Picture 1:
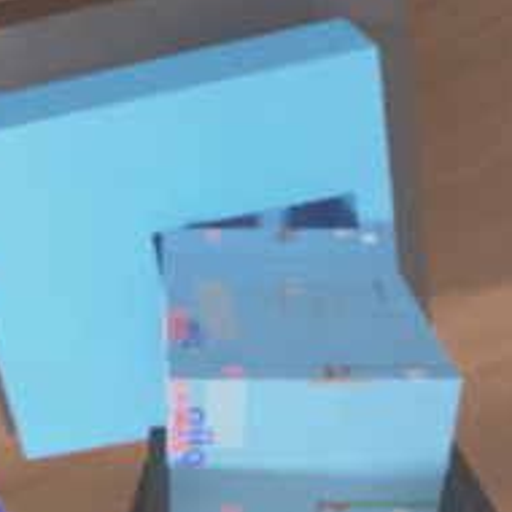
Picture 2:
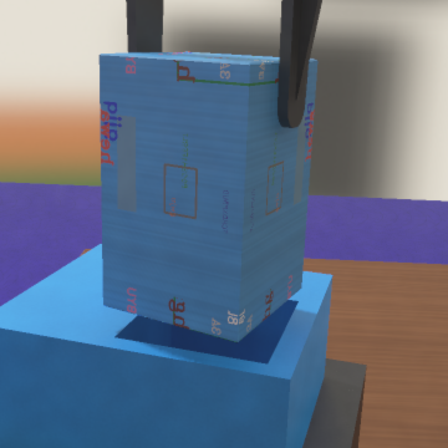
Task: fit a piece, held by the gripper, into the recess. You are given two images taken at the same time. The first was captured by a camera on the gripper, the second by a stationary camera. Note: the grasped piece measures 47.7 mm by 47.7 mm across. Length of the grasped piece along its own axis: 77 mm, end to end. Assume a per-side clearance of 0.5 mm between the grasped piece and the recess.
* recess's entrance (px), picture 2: [213, 317]
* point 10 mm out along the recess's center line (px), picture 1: [271, 323]
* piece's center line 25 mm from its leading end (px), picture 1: [272, 369]
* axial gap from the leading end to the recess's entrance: 7.4 mm
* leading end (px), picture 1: [261, 323]
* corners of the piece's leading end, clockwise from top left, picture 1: [163, 228], [371, 228], [351, 410], [162, 410]
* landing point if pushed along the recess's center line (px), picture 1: [258, 311]
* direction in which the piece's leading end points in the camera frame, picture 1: [0.02, -0.49, 0.87]
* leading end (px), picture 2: [206, 297]
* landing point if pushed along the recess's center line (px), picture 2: [206, 318]
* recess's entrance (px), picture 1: [267, 306]
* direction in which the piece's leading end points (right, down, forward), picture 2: [-0.04, 0.96, 0.27]

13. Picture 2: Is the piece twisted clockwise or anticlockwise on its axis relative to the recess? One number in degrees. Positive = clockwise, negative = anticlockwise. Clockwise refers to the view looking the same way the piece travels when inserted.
+12

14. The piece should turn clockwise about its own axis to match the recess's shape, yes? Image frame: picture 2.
no
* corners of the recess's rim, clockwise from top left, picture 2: [114, 337], [171, 282], [298, 301], [267, 364]
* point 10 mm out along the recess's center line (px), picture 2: [214, 289]
